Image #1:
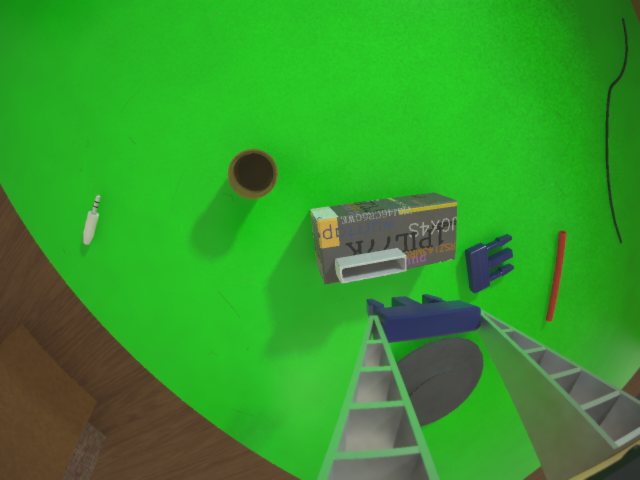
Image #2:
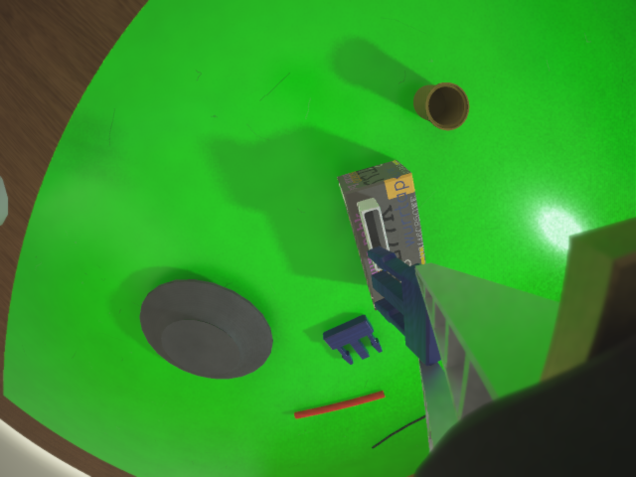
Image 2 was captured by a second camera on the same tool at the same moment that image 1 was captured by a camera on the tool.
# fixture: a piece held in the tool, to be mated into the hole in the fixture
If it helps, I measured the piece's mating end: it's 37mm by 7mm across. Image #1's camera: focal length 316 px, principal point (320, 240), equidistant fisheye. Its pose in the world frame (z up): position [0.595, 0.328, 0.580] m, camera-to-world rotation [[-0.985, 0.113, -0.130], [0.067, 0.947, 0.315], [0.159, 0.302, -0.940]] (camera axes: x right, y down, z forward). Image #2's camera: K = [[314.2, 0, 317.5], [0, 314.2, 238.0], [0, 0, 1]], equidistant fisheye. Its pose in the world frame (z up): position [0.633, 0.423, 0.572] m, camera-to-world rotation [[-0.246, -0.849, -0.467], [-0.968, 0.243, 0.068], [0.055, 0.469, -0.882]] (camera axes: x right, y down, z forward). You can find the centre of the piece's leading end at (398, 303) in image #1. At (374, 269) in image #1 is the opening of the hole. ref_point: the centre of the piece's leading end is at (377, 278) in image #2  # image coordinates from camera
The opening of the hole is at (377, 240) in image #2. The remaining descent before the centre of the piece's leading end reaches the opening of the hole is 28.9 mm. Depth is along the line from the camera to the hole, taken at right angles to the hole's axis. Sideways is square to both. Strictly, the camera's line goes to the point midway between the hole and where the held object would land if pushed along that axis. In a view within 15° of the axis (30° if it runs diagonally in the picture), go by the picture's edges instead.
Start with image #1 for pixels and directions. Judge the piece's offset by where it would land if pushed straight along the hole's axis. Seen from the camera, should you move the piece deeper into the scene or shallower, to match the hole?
Shallower

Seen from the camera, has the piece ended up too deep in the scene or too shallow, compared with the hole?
Too deep

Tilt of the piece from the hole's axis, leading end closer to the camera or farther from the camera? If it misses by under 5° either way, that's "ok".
Farther

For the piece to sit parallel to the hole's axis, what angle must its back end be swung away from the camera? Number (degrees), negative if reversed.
17.7

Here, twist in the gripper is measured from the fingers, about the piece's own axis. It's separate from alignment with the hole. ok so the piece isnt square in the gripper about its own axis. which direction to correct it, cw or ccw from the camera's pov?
cw

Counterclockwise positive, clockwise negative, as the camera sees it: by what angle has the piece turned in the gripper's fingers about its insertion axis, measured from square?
2.3°

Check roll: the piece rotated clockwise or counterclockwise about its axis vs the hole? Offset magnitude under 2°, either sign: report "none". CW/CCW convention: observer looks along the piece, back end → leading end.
Clockwise

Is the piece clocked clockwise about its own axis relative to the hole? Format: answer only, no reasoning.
Yes

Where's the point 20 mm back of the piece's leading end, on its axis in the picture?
(412, 311)

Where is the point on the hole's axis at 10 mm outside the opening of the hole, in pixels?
(380, 276)

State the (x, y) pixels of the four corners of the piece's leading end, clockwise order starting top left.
(366, 299), (428, 293), (428, 307), (366, 312)

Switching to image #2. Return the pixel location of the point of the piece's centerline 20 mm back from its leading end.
(400, 297)

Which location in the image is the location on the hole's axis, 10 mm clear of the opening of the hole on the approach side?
(382, 249)

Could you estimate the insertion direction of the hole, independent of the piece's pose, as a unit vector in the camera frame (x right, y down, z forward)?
[-0.06, -0.47, 0.88]

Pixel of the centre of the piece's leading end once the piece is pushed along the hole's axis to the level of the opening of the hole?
(366, 248)

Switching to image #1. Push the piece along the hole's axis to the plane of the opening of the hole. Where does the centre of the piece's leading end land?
(379, 279)
